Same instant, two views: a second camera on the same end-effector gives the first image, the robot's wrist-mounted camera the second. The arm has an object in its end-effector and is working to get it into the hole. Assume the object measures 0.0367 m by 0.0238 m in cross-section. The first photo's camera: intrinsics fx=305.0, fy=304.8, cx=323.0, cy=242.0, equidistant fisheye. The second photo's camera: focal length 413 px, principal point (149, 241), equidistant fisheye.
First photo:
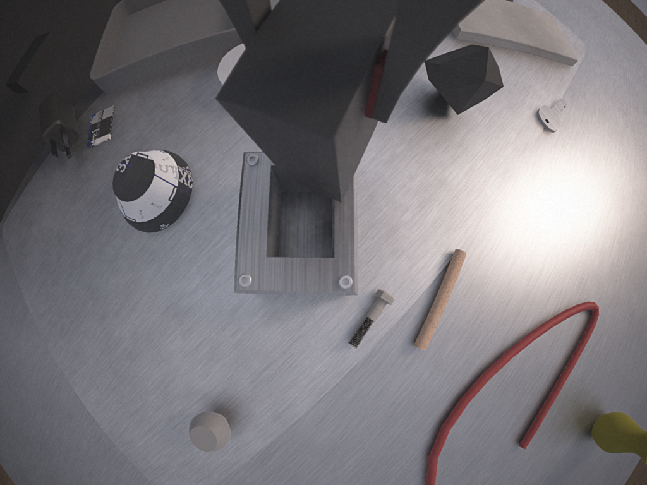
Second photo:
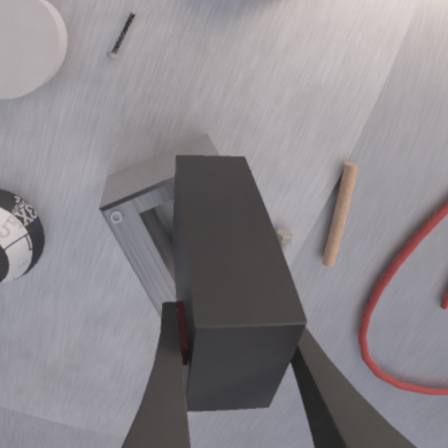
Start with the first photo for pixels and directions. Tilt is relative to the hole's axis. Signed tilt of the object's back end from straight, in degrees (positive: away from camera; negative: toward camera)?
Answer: -9°
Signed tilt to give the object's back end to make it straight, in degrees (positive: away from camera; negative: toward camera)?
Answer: +9°
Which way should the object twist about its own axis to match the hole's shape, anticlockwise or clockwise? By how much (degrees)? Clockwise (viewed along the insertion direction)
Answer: 24 deg anticlockwise
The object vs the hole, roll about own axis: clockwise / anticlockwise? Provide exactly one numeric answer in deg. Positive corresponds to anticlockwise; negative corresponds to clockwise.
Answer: -24
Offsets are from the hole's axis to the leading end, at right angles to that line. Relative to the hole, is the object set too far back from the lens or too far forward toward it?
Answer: Too far back from the lens, 20.3 mm.
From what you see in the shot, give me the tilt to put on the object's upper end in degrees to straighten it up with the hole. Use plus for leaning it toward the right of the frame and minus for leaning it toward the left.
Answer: 5°
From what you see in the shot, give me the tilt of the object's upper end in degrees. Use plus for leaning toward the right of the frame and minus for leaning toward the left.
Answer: -5°
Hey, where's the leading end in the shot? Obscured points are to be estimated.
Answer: (333, 150)
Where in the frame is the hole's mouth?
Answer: (301, 209)
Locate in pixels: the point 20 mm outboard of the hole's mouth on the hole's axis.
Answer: (297, 194)
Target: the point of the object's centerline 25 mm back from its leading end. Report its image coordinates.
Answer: (329, 128)
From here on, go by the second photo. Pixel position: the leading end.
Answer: (206, 200)
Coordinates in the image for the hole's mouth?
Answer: (190, 241)
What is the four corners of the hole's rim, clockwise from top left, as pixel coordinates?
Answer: (138, 213), (204, 186), (238, 267), (178, 290)
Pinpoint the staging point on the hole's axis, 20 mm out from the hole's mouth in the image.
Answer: (195, 267)
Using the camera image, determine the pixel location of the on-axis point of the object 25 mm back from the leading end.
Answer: (215, 243)
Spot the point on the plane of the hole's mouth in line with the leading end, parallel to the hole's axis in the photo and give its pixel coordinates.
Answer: (202, 186)
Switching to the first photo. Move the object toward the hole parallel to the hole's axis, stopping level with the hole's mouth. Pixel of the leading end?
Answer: (332, 164)
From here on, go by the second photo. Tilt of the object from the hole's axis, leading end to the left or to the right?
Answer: right
